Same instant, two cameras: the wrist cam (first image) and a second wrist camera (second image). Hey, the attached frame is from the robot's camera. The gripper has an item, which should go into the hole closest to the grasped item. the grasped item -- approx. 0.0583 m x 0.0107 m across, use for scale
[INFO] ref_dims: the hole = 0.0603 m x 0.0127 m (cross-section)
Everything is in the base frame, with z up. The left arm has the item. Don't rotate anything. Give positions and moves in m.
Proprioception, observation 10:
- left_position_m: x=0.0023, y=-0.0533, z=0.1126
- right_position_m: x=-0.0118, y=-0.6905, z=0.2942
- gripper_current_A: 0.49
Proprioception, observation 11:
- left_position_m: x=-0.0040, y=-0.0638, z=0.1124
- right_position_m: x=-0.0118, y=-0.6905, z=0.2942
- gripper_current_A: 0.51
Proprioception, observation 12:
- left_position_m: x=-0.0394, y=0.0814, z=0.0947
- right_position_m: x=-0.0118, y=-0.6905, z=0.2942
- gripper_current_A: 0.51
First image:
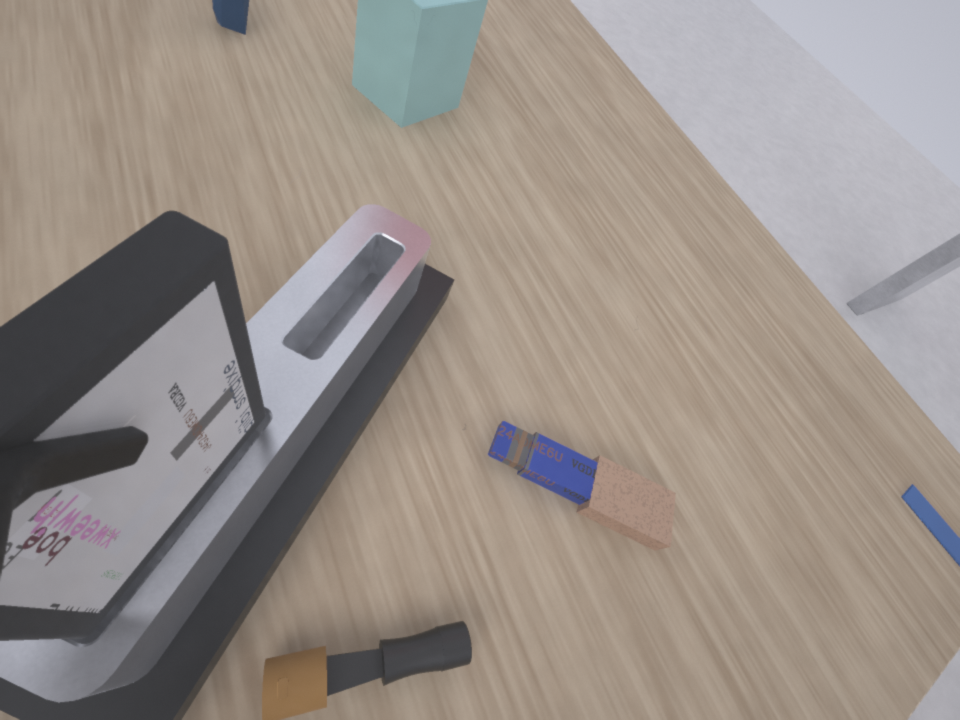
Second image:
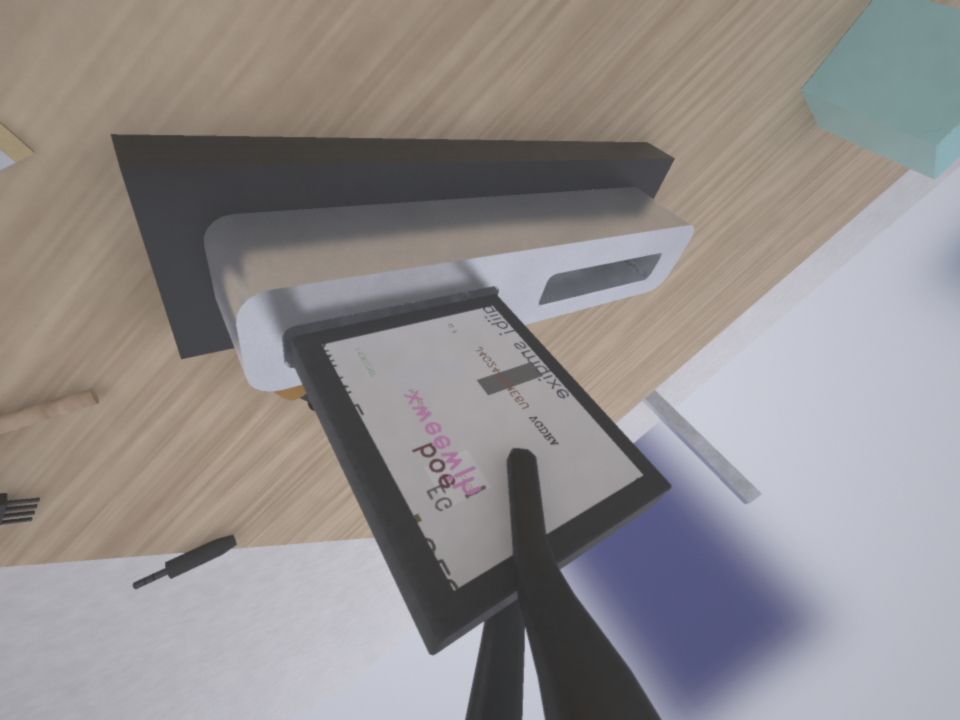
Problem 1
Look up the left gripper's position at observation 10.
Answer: x=0.0023, y=-0.0533, z=0.1126

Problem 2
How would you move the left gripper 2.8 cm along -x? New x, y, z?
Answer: x=-0.0674, y=0.0814, z=0.0947
